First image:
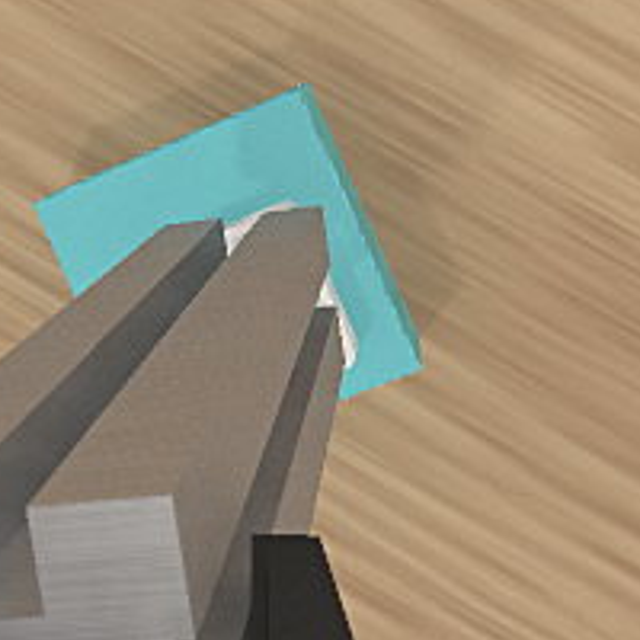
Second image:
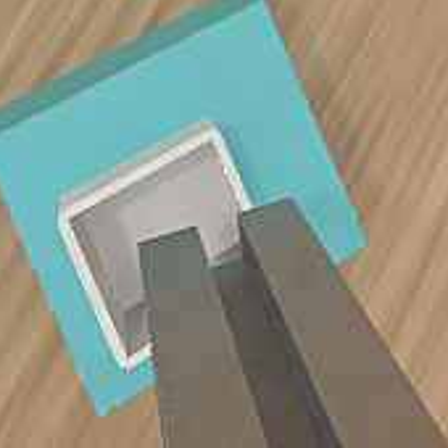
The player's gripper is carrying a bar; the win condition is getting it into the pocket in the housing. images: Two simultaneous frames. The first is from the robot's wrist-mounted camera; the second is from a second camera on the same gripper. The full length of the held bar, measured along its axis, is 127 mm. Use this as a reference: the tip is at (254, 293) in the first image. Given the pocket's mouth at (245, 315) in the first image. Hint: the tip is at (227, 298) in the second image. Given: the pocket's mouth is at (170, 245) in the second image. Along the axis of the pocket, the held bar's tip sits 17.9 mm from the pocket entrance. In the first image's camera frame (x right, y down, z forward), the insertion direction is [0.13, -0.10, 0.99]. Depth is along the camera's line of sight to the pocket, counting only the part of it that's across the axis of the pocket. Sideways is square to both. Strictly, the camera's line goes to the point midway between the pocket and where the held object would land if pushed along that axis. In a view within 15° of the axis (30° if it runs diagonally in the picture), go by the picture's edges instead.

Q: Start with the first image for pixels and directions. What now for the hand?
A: Twist the bar 15 deg anticlockwise, as seen from its back end. Move the bar 10.0 mm away from the viewer. Then push it straight in.
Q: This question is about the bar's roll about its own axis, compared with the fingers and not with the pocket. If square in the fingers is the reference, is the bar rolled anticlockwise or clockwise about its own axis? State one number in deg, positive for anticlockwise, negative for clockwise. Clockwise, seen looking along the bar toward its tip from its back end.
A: 9
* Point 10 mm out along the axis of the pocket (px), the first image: (238, 328)
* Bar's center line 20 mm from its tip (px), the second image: (244, 349)
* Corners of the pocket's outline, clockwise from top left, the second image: (67, 219), (211, 138), (267, 270), (127, 358)
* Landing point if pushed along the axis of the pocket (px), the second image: (214, 259)
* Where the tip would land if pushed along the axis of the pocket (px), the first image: (265, 272)
